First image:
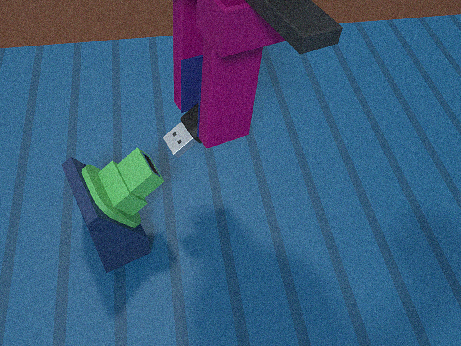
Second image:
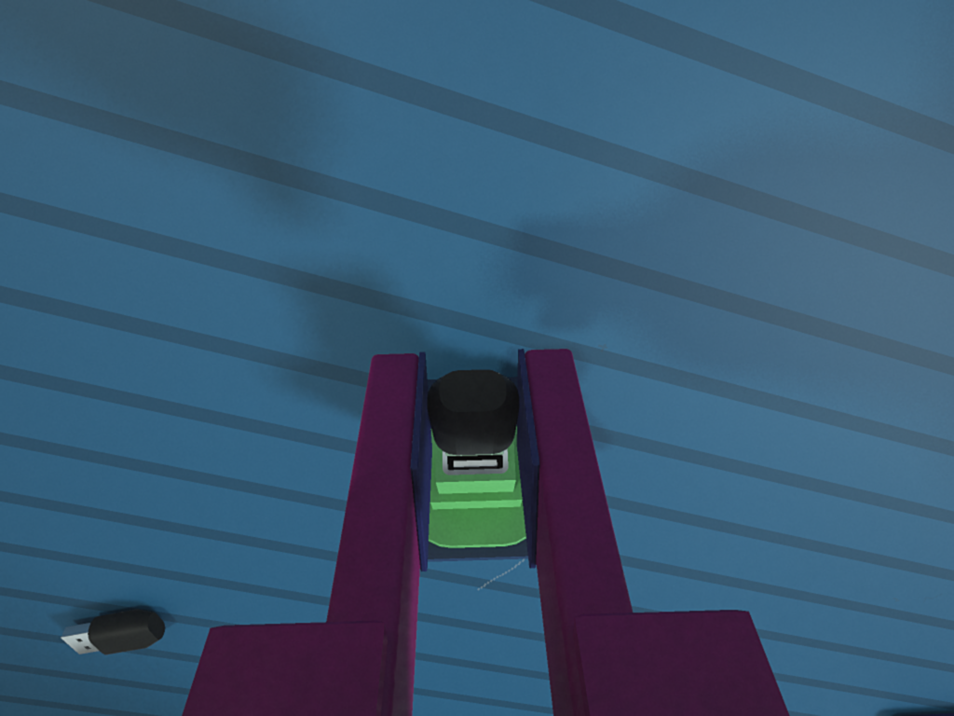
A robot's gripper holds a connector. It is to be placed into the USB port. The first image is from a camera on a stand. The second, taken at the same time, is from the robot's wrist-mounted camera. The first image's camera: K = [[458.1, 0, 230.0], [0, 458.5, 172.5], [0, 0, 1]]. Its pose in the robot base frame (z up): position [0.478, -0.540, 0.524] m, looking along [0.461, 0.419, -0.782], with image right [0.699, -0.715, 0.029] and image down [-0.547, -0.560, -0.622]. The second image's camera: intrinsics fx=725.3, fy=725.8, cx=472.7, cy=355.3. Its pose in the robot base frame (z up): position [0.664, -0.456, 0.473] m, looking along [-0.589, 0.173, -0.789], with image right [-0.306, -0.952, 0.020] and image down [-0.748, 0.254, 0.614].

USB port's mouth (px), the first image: (150, 164)
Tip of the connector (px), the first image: (170, 147)
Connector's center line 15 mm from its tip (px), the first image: (194, 126)
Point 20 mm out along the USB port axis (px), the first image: (183, 136)
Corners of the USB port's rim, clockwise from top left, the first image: (142, 153), (148, 157), (159, 175), (153, 171)
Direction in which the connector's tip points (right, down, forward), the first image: [-0.77, 0.63, 0.12]
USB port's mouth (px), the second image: (475, 458)
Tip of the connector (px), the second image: (474, 444)
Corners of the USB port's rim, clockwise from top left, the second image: (447, 448), (502, 447), (503, 468), (447, 470)
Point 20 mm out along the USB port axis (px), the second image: (474, 434)
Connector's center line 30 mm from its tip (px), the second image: (473, 399)
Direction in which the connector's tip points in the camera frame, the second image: [0.01, 0.37, 0.93]
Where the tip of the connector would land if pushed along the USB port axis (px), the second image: (474, 458)
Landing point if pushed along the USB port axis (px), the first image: (150, 164)
